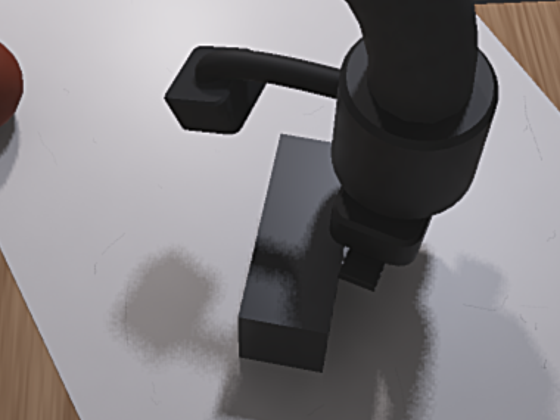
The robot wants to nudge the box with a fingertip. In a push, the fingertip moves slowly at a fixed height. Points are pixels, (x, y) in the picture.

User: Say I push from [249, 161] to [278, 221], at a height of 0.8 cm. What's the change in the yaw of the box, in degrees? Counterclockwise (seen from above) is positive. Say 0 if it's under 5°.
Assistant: -12
